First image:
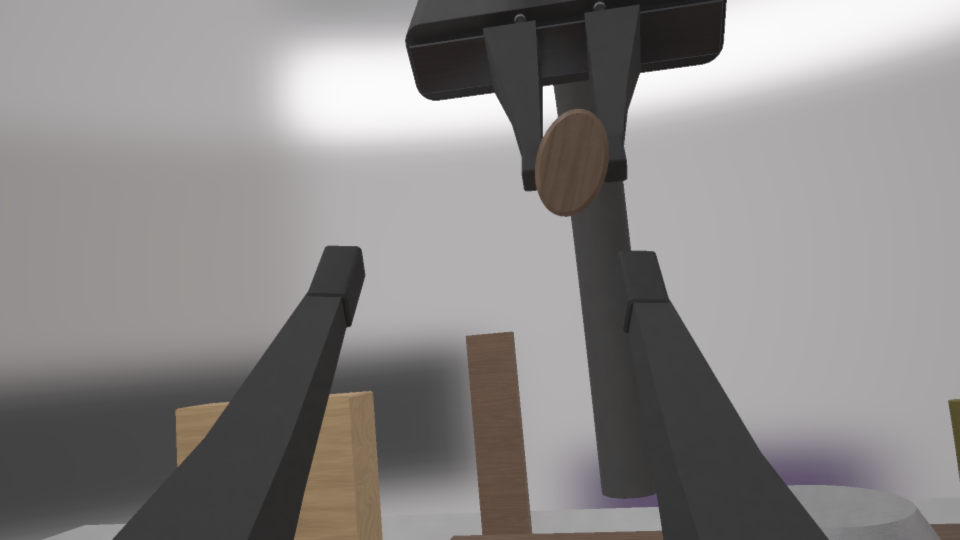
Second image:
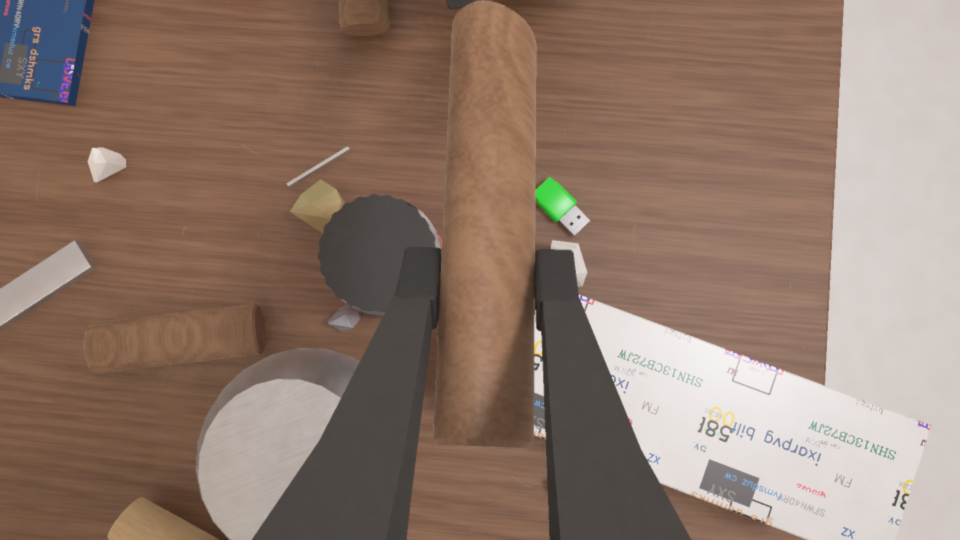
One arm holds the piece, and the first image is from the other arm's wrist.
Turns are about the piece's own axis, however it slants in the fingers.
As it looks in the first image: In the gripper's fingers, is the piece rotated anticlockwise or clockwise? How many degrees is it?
clockwise, 17.4°

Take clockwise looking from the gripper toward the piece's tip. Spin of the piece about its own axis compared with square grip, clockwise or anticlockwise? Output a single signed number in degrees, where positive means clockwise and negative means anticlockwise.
-17.4

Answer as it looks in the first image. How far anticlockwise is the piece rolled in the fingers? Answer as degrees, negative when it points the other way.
-17.4
